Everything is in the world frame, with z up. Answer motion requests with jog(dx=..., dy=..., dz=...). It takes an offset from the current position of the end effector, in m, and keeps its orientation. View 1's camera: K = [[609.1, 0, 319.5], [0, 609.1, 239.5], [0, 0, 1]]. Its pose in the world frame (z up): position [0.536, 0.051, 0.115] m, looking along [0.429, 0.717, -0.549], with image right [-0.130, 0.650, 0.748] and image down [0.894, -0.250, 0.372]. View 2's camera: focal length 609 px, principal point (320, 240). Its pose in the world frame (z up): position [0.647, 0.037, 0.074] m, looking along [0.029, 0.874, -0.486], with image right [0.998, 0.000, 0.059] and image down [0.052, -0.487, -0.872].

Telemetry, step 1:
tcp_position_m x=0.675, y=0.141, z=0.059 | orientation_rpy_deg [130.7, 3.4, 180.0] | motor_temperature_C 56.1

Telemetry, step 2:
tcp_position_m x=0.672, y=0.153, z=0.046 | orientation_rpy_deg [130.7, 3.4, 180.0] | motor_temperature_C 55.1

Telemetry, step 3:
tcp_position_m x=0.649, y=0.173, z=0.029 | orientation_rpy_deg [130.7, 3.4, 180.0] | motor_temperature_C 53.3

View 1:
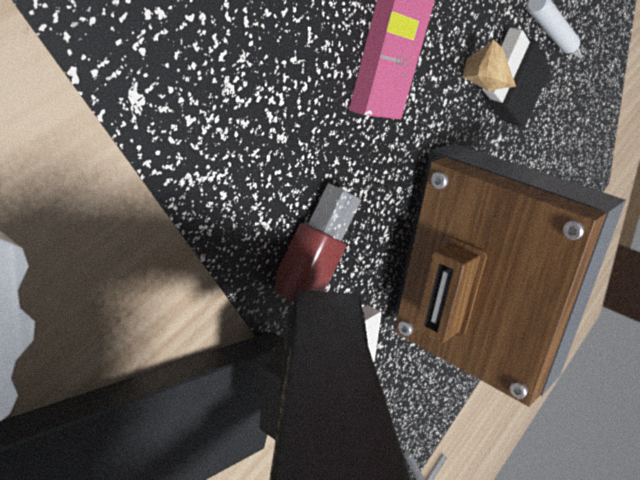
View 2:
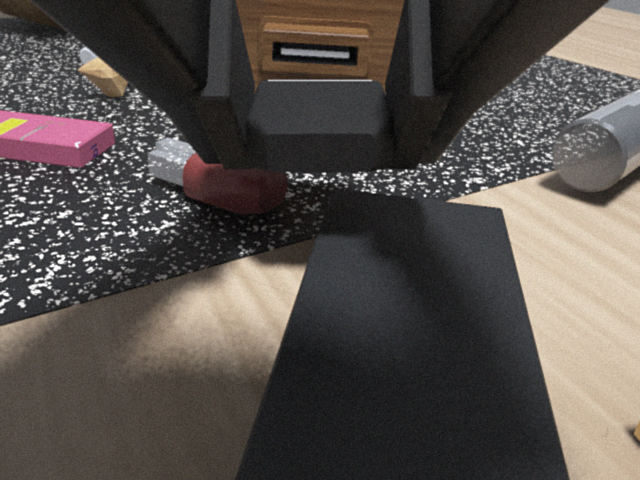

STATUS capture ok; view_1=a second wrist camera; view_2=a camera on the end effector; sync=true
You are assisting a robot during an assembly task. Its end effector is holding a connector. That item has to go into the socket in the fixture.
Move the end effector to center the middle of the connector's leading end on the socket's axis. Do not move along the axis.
jog(dx=-0.002, dy=0.000, dz=0.000)

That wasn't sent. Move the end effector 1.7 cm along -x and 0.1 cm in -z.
jog(dx=-0.017, dy=0.000, dz=-0.001)
